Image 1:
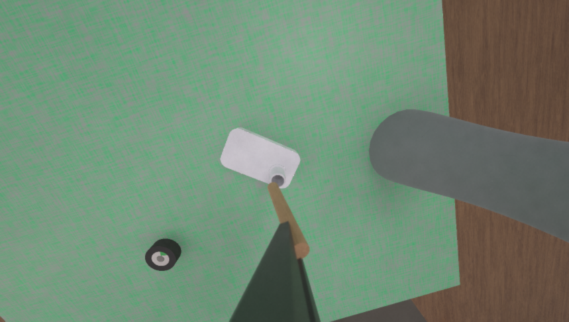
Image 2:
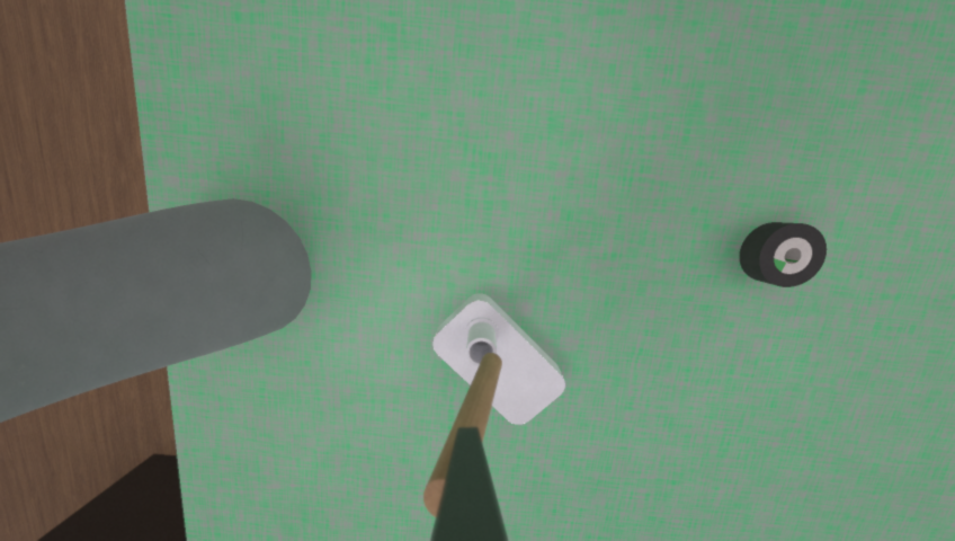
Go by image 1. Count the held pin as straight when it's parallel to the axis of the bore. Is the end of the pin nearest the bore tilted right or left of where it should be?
left

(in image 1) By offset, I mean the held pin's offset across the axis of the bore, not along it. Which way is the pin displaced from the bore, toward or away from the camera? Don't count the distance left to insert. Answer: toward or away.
away

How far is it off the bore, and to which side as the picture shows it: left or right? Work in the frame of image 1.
4.8 mm to the left

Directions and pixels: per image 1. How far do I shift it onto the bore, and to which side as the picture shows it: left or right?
4.8 mm to the right

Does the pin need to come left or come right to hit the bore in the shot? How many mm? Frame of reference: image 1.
Right, 4.8 mm

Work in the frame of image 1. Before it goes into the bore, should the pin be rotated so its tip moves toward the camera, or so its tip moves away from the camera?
It should be rotated so its tip moves away from the camera.

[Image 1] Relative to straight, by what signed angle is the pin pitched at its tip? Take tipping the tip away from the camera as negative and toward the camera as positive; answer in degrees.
+2.0°
